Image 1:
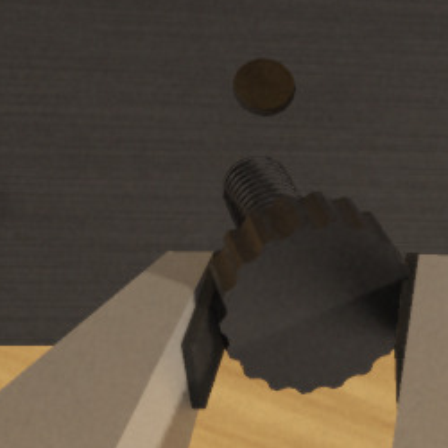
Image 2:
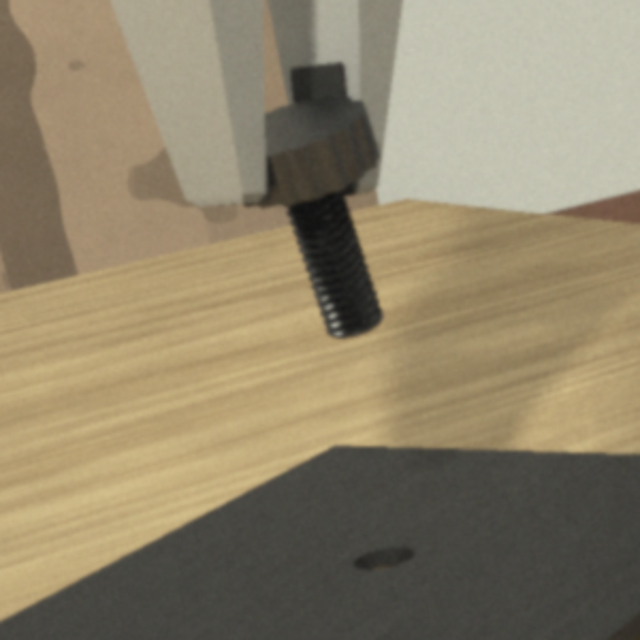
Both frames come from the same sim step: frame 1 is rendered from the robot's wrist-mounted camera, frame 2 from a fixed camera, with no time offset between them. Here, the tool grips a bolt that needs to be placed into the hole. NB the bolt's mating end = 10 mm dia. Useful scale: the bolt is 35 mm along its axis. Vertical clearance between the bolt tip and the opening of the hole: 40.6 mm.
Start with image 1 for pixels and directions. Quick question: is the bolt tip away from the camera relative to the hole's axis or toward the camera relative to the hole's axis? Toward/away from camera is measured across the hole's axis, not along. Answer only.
Toward
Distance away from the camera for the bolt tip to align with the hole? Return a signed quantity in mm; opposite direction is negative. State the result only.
+2.4
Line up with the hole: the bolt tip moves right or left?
Right
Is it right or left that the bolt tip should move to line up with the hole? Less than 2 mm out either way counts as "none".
none
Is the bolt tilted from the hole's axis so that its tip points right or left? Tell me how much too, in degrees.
13 degrees left
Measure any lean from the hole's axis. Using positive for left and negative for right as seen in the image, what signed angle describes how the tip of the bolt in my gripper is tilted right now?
13°
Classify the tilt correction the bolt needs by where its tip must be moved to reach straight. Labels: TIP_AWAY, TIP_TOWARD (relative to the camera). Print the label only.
TIP_TOWARD
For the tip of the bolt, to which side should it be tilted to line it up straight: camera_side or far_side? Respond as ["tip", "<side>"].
["tip", "camera_side"]
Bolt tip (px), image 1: x=255, y=185
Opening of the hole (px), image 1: x=264, y=87
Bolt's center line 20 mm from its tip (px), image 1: x=289, y=253
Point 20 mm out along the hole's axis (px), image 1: x=264, y=138
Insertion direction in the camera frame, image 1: [-0.14, -0.56, 0.82]
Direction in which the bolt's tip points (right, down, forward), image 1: [-0.36, -0.52, 0.77]
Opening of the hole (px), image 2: x=384, y=558
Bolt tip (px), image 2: x=355, y=325
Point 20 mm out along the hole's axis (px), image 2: x=362, y=447
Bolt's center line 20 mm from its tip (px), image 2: x=318, y=213
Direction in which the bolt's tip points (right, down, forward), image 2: [0.21, 0.84, 0.51]
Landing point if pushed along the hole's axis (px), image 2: x=399, y=556
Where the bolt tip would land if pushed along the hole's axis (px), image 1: x=257, y=74
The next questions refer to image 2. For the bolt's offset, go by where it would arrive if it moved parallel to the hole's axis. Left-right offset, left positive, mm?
-2.7 mm
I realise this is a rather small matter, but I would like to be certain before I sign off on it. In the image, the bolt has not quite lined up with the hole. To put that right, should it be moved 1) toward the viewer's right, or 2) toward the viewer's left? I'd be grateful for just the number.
2
